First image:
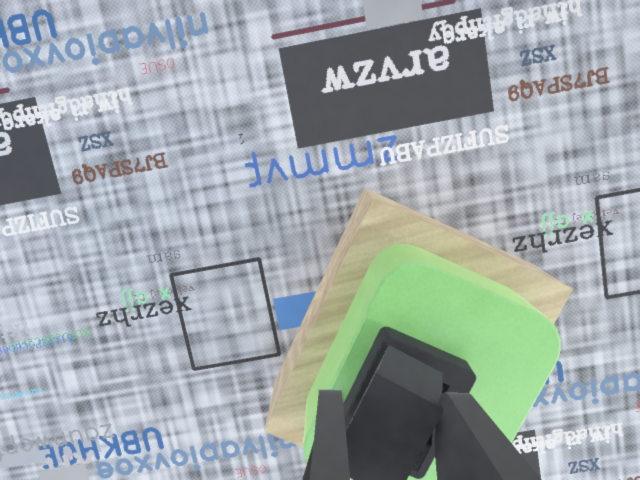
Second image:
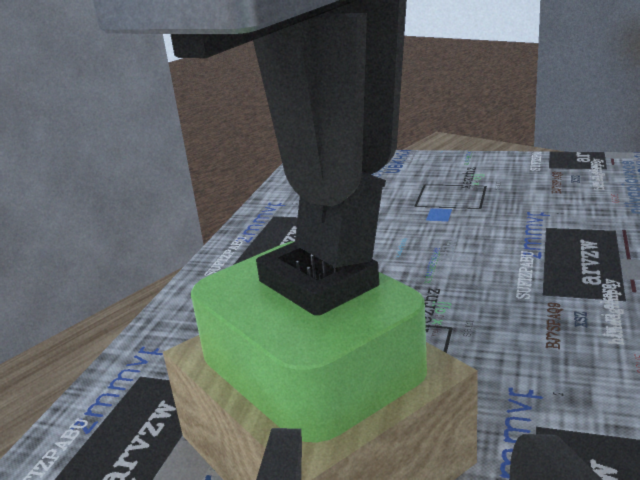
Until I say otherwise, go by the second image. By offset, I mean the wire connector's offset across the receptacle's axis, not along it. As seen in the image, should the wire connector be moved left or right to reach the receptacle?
Left

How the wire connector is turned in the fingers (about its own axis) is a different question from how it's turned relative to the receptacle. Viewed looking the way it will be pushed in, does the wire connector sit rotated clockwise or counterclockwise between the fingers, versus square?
clockwise

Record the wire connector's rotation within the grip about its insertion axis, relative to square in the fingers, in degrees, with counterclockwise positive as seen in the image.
-24°

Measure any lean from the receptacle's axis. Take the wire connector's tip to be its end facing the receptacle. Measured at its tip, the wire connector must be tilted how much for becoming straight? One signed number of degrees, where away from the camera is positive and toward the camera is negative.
+7°

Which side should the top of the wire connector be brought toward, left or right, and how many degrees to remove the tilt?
Left, 12°

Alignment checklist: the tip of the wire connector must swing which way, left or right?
right

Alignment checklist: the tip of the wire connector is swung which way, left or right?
left
